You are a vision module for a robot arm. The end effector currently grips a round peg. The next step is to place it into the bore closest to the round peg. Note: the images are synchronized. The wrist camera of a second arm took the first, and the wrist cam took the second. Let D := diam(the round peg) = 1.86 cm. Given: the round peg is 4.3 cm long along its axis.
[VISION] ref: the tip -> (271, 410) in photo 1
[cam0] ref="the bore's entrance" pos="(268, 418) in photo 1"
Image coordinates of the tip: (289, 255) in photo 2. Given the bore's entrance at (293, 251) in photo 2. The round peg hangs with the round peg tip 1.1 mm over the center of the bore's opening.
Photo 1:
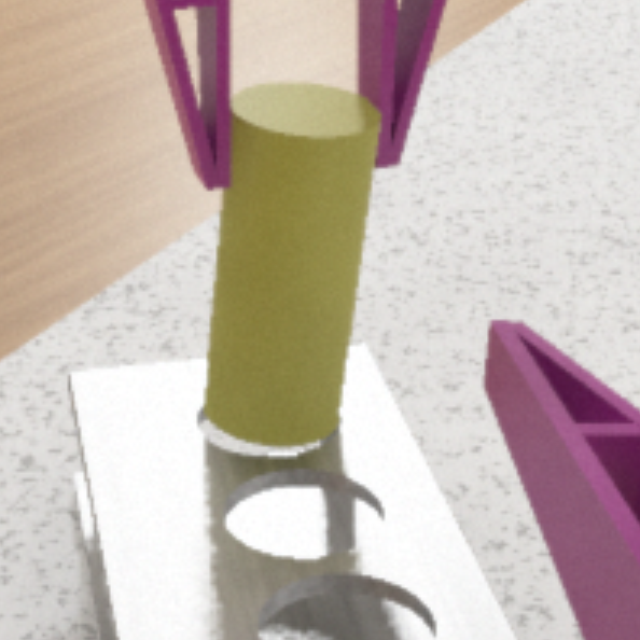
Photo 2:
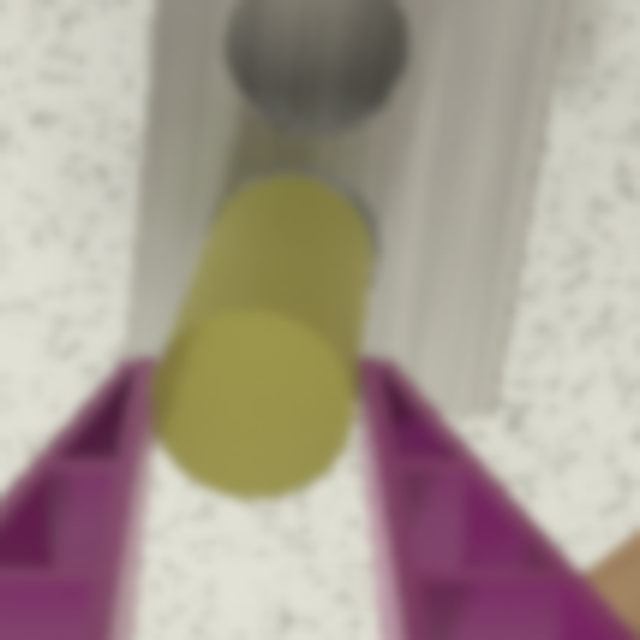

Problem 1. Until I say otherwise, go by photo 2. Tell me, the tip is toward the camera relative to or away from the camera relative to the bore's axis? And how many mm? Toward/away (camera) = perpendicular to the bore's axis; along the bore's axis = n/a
0.0 mm
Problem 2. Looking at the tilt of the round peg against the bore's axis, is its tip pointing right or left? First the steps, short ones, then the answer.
Tip at (289, 255)
30 mm back along its center line: (264, 352)
If it were straight, that would be at (294, 365)
The difference has a component of 29.3 px left
At about 10.43 px/mm, that's 29.3 / 10.43 = 2.8 mm
Its back end leans asin(2.8 / 30) = 5° that way, so its tip points right
So: right
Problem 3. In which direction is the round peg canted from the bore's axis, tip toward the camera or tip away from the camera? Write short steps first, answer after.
If it were straight, the round peg would be seen about 21° from end-on
It's seen about 19° from end-on
Its back end leans 21 - 19 = 2° toward the camera, so its tip points away from the camera
So: away
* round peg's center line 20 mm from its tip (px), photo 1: (286, 278)
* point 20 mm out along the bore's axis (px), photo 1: (267, 285)
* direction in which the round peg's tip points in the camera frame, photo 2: [0.10, -0.37, 0.92]
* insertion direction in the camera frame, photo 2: [0.00, -0.41, 0.91]
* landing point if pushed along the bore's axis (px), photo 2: (289, 251)
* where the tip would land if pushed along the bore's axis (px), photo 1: (271, 417)
